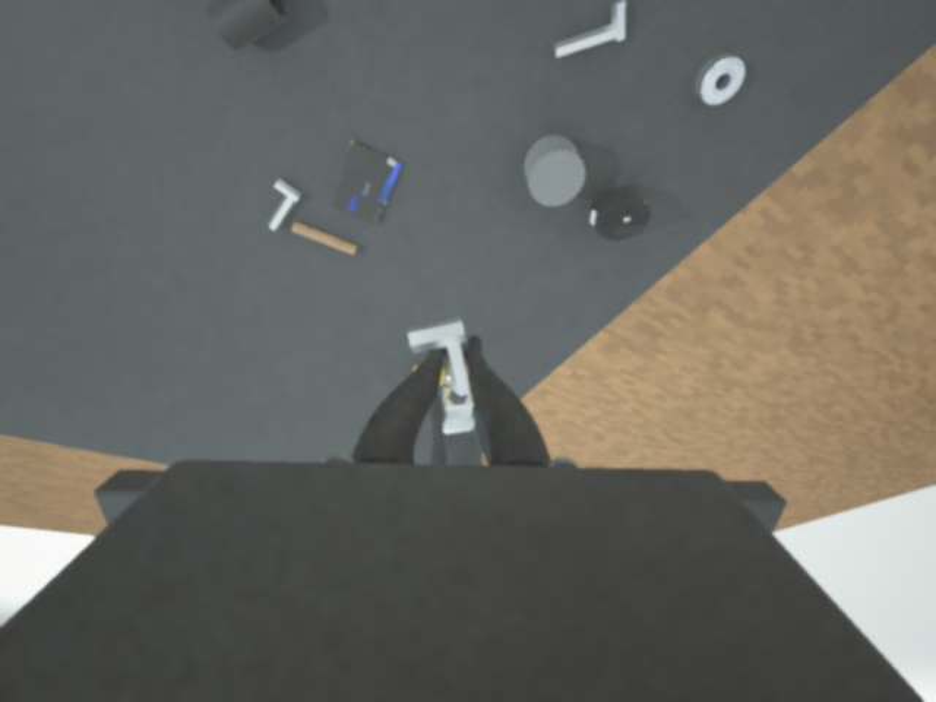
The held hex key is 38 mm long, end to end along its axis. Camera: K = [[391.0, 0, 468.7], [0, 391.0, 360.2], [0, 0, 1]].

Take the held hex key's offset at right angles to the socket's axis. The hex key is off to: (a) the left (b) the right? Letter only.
b
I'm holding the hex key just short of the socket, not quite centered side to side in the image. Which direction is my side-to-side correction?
Leftward.
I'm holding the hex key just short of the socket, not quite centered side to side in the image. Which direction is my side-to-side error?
Rightward.
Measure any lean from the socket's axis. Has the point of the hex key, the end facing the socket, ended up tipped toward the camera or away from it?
Toward the camera
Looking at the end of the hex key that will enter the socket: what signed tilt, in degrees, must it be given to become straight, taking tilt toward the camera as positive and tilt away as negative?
-3°
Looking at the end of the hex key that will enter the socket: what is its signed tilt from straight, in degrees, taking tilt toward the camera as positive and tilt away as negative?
3°
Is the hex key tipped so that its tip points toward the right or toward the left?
Its tip points toward the right.
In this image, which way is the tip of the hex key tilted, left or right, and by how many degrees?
Right, 8 degrees
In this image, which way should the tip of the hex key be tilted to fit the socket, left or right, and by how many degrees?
Left, 8 degrees
